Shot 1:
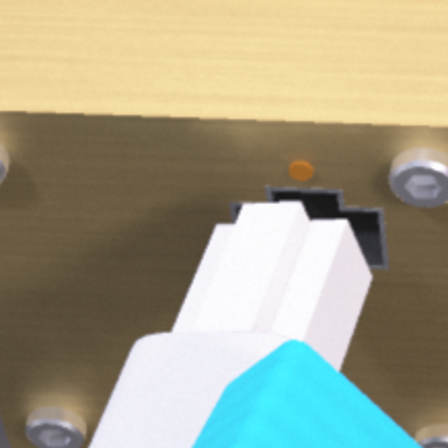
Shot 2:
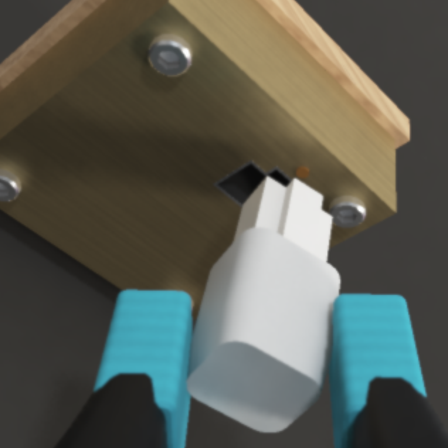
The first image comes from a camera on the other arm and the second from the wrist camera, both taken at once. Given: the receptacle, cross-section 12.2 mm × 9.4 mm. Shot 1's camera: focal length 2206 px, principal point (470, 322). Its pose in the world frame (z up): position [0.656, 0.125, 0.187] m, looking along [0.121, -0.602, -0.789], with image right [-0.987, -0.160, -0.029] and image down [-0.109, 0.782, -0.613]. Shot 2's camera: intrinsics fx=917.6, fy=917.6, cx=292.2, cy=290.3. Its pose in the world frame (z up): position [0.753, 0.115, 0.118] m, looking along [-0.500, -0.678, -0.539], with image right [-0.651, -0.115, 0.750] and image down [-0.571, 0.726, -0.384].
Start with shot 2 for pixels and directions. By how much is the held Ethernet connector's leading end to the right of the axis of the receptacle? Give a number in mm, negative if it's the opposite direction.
4

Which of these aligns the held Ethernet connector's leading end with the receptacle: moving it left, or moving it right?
left

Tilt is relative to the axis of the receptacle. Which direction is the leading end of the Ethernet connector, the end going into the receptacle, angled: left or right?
right

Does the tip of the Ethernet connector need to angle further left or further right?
Further left

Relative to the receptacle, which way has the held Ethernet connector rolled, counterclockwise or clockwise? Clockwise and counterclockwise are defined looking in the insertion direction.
counterclockwise

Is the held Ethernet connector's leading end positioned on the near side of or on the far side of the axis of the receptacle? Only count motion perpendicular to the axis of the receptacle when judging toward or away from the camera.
near side

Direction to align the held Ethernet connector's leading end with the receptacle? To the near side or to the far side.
far side

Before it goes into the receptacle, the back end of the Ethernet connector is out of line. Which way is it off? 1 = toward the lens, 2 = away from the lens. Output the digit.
1

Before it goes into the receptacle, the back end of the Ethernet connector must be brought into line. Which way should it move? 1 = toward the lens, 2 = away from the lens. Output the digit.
2
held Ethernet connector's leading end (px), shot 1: (295, 249)
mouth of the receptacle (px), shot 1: (310, 236)
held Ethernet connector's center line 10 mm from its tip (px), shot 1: (260, 339)
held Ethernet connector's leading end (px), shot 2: (287, 209)
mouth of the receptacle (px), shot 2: (261, 196)
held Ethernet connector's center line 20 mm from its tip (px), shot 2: (270, 300)
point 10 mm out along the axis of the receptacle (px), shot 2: (255, 243)
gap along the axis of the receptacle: 6 mm
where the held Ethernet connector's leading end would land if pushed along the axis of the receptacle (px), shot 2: (290, 179)
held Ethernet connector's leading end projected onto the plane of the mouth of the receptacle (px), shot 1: (305, 189)

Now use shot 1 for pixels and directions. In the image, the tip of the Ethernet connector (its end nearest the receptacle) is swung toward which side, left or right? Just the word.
right

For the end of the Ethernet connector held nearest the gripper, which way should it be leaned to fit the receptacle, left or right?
right
